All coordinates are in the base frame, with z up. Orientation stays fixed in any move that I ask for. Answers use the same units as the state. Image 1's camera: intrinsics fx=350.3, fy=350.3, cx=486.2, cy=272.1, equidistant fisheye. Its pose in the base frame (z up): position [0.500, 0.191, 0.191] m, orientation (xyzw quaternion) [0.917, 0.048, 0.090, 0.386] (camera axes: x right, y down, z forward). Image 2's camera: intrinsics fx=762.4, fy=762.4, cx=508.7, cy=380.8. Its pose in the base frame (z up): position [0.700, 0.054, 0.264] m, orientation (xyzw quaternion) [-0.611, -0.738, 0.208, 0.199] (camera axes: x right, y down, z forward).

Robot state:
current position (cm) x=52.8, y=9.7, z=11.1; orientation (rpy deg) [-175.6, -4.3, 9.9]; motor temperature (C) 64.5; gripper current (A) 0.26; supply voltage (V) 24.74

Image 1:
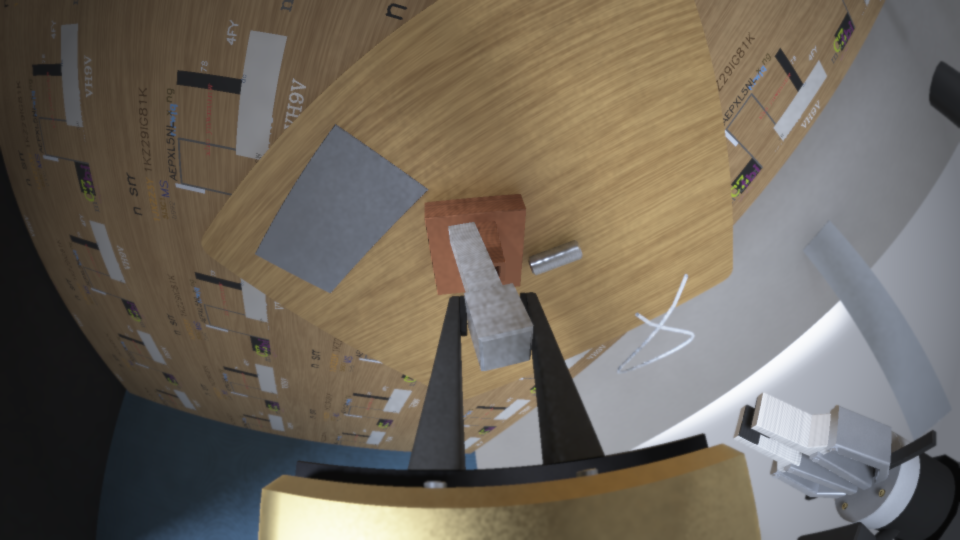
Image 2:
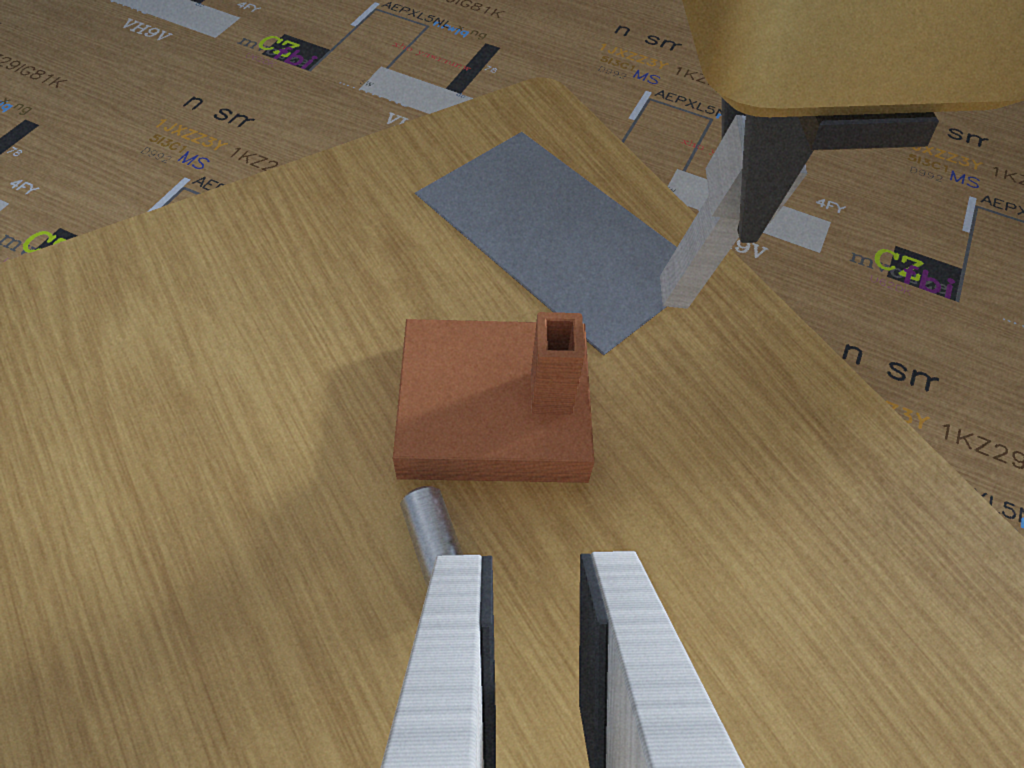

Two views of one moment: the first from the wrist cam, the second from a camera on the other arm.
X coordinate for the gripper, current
52.8
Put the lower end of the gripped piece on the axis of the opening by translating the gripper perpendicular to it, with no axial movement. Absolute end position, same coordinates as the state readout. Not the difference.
x=54.8, y=6.1, z=11.1
